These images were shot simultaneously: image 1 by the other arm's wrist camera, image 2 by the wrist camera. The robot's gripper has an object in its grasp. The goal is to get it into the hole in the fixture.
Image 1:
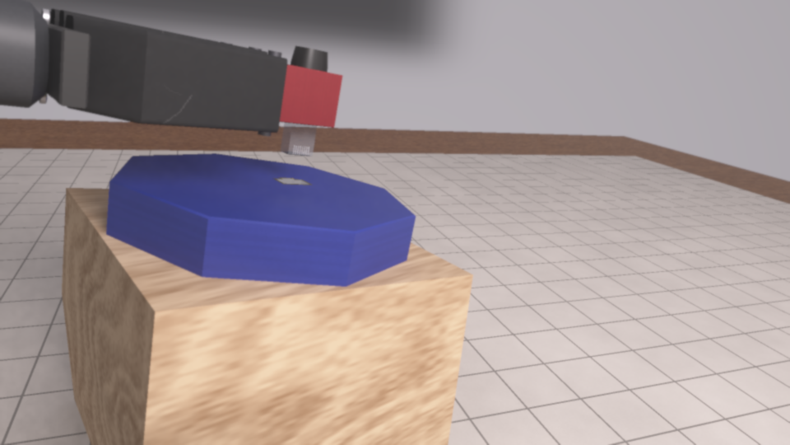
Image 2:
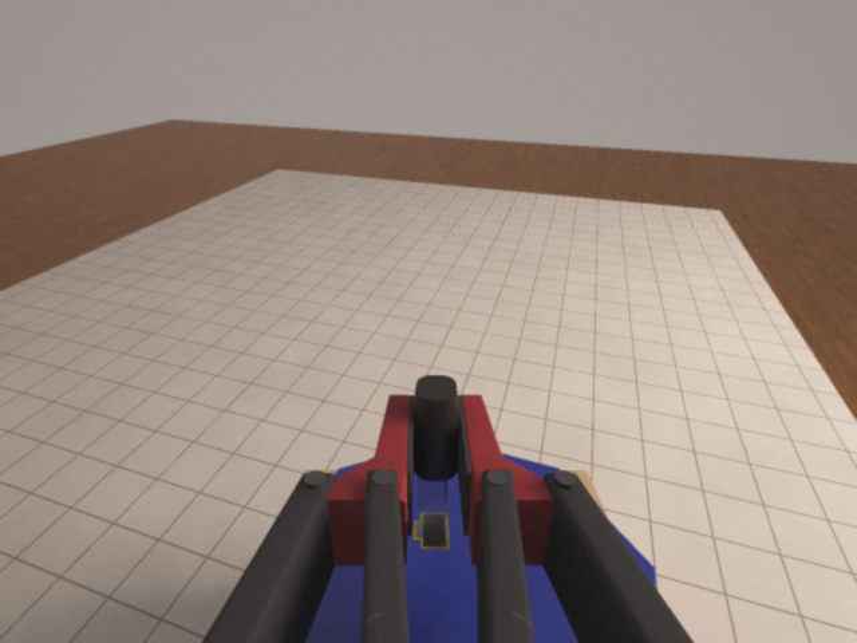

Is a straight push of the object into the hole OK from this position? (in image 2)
Yes. It's lined up and straight, so slide it straight in.
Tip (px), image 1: (296, 153)
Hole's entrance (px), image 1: (293, 181)
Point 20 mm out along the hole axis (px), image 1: (299, 135)
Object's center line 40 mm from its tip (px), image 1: (310, 56)
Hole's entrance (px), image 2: (434, 529)
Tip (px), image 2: (434, 502)
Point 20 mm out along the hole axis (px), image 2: (435, 482)
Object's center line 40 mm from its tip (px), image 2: (436, 395)
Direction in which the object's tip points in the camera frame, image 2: [0.00, 0.91, 0.41]
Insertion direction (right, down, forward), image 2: [0.00, 0.91, 0.41]
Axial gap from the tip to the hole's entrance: 12.0 mm
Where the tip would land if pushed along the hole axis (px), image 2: (434, 530)
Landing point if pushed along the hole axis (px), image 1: (292, 181)
